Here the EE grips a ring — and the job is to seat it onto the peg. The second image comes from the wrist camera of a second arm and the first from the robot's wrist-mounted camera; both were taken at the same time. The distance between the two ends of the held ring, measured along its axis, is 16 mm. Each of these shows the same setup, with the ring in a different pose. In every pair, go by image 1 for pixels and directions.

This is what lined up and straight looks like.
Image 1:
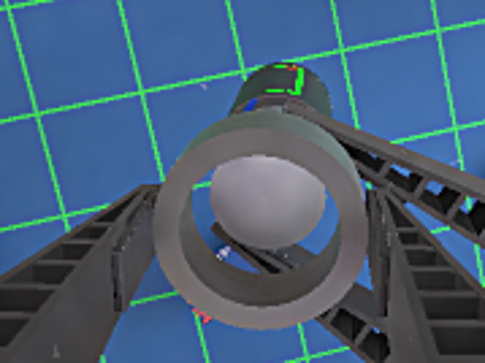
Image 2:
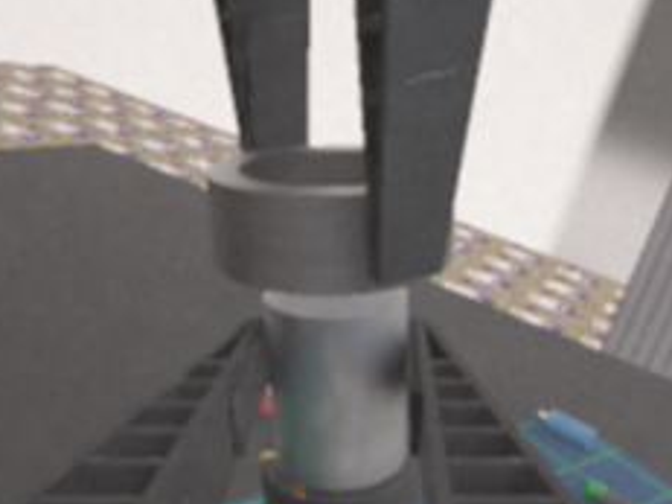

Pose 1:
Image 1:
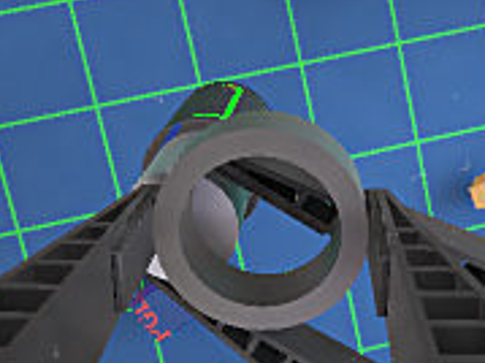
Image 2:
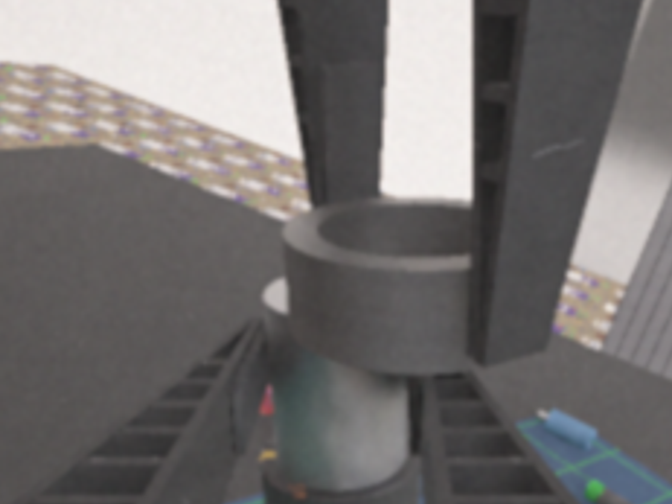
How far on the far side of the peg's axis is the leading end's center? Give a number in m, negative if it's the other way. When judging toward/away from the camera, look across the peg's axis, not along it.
-0.011

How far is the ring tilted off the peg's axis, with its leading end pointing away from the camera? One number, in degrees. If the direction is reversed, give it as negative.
0
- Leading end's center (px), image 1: (265, 206)
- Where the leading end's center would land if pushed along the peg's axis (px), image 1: (265, 206)

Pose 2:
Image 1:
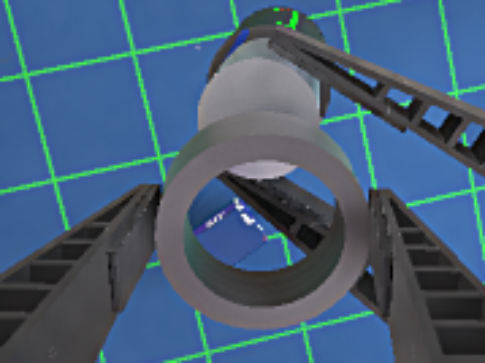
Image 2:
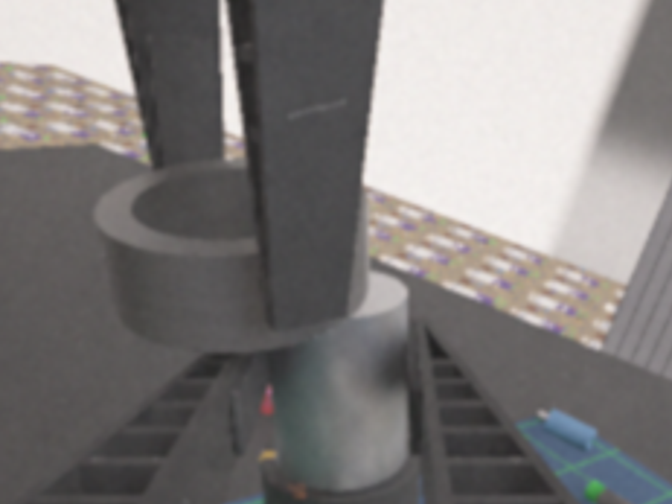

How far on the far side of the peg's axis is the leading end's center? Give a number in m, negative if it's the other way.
+0.017

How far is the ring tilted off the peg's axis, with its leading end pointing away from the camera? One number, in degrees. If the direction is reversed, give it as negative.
-2
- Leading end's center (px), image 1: (261, 206)
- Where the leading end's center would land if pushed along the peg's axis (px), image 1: (263, 199)
